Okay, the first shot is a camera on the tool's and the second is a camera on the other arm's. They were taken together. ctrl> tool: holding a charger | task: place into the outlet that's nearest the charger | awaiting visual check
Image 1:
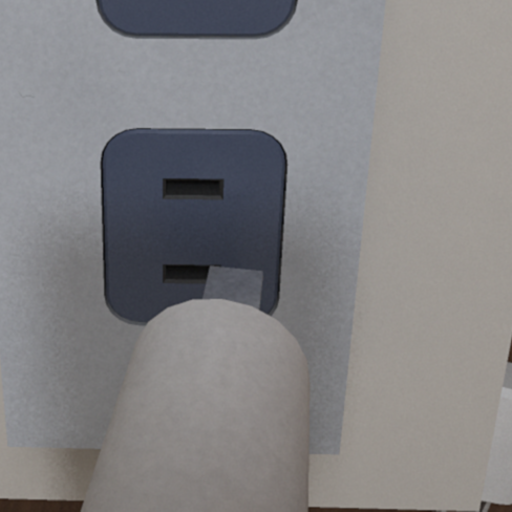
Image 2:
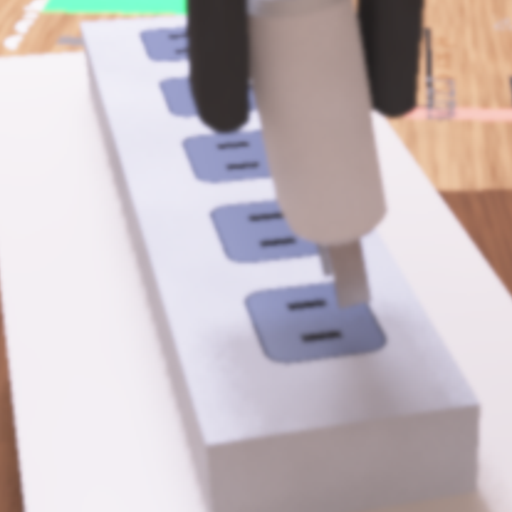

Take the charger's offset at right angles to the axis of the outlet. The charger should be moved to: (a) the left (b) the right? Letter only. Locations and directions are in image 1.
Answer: a

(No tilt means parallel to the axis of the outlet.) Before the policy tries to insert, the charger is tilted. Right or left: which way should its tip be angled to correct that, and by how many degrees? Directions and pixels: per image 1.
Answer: Left, 9 degrees

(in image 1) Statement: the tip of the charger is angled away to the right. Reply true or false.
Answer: true

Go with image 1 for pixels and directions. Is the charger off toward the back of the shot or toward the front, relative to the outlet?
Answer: Toward the back
